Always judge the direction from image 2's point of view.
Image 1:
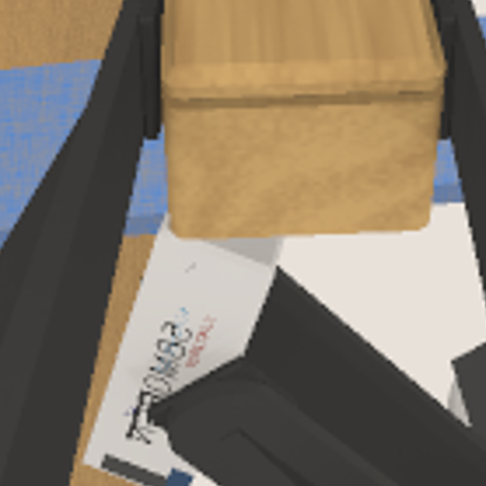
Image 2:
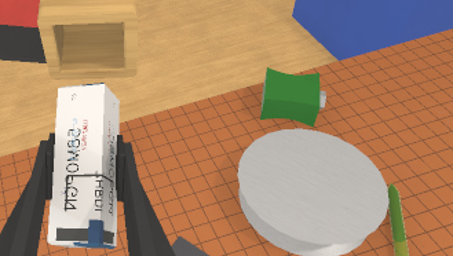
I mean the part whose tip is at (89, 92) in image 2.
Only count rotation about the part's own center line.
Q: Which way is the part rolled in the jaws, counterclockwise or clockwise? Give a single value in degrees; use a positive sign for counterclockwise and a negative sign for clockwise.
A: +21
